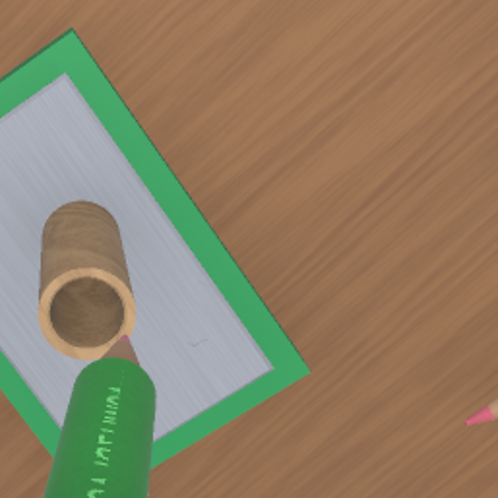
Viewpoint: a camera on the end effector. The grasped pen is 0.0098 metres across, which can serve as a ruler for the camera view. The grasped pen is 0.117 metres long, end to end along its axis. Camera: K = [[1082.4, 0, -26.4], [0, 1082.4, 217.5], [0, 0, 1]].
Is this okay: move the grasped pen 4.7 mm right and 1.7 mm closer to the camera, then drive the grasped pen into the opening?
Not yet. That move goes the wrong way. Tilt the grasped pen's tail end 7 degrees right, pivoting on its leading end. Move the grasped pen 4.7 mm left and 1.7 mm closer to the camera. Then push it straight in.
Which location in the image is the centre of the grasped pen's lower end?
x=124, y=338
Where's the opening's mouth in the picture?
x=86, y=314
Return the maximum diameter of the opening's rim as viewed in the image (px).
74
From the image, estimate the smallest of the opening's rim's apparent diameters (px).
70
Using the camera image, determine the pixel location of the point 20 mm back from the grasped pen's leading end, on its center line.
x=113, y=400
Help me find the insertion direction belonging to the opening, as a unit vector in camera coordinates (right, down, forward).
[0.07, -0.25, 0.97]
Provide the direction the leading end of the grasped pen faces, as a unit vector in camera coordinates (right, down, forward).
[0.20, -0.26, 0.95]
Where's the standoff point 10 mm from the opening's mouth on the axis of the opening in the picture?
x=88, y=340
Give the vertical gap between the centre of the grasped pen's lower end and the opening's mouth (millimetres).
6.2
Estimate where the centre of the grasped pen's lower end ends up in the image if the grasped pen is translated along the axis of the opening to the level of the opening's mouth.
x=122, y=322
